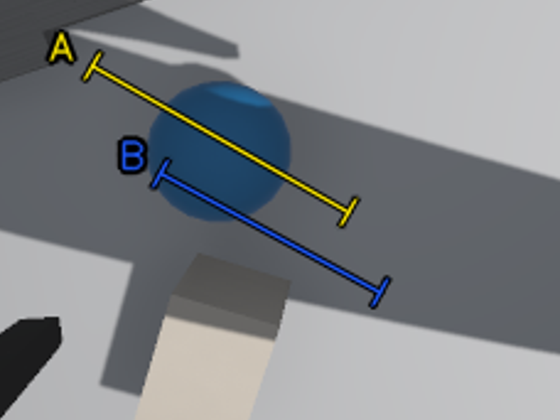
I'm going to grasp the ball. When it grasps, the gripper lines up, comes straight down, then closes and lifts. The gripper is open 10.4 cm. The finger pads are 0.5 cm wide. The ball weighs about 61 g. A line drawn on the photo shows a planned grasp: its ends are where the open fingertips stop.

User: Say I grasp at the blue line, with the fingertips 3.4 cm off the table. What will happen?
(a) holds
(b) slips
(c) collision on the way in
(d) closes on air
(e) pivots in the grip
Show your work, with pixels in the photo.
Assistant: Open fingertips: [160, 173] and [380, 292]
Way in: a finger hits the ball at [153, 177].
Answer: c
